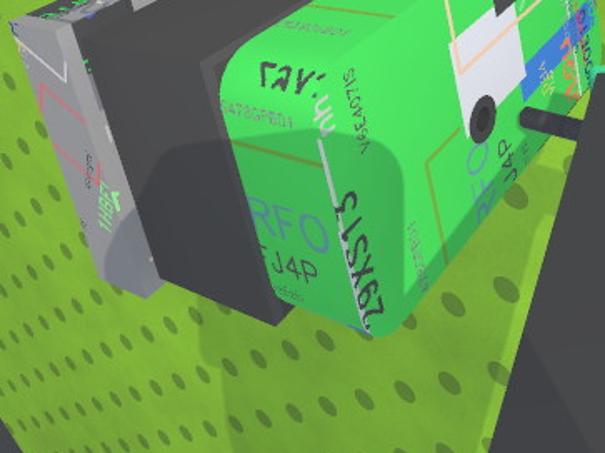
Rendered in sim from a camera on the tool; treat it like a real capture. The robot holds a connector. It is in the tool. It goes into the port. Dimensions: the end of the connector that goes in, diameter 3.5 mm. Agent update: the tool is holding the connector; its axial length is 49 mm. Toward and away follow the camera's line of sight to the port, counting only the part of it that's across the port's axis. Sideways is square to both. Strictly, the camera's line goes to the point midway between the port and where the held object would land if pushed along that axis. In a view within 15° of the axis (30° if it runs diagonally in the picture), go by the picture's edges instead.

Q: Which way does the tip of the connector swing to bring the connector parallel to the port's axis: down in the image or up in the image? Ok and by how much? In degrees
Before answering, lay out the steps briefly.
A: Tip at [522, 116]
10 mm back along its center line: [575, 129]
If it were straight, that would be at [575, 126]
The difference has a component of 3.1 px down in the image
At about 6.54 px/mm, that's 3.1 / 6.54 = 0.5 mm
Its tail end leans asin(0.5 / 10) = 3° that way, so its tip points up in the image
So: down, 3°

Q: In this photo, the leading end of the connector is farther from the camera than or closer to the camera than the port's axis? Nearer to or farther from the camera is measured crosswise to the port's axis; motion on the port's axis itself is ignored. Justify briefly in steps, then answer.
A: Tip at [522, 116], port at [483, 119]
Gap along the axis ≈ 1.1 mm
Pushed straight in, it lands at [517, 115]
Its miss has a component of 32.5 px farther from the camera
Scale that way ≈ 3.18 px/mm
Offset = 32.5 / 3.18 = 10.2 mm
So: farther
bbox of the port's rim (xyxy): [476, 106, 489, 131]
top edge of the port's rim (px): [485, 106]
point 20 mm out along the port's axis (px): [596, 142]
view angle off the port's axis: 57°
